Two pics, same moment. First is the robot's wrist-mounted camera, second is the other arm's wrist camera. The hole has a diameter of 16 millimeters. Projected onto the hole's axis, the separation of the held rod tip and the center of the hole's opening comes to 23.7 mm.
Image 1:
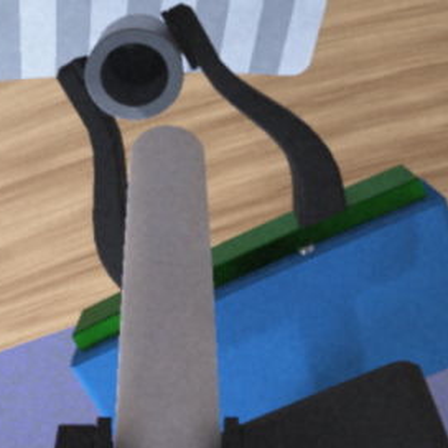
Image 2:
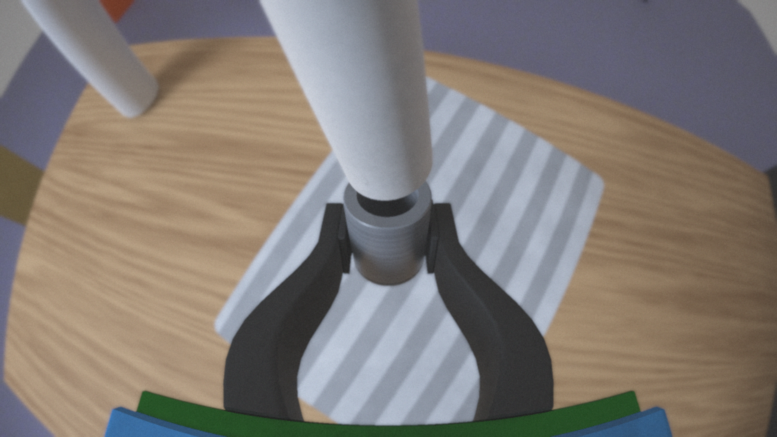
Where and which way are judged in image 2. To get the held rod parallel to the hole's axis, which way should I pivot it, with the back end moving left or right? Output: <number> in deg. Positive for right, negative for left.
8

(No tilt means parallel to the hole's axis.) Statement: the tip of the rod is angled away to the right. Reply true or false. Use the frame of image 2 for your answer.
true

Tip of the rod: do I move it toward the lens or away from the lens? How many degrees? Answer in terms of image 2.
Toward the lens, 15°

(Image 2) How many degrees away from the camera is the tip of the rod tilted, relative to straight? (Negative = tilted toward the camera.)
15°

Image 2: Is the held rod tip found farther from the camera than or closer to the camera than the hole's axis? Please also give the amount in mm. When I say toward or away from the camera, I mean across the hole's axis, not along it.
15 mm closer

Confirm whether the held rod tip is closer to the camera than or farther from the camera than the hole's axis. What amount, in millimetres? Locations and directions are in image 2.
15 mm closer

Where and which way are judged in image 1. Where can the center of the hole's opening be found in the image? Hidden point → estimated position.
[134, 75]

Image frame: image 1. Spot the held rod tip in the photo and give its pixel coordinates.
[167, 155]

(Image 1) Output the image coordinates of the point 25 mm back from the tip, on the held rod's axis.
[167, 232]

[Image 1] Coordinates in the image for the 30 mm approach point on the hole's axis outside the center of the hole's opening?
[128, 105]

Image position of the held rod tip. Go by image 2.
[388, 160]

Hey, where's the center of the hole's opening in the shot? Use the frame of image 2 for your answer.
[387, 193]

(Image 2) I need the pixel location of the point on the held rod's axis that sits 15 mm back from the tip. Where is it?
[371, 101]

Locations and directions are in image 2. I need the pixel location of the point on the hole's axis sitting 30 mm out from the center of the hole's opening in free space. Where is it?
[384, 88]

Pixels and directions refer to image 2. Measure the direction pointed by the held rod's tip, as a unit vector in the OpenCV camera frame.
[0.15, 0.41, 0.90]

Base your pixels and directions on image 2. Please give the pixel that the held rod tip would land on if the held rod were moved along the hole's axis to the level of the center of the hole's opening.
[389, 240]

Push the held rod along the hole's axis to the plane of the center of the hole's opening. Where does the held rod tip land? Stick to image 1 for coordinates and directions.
[167, 126]
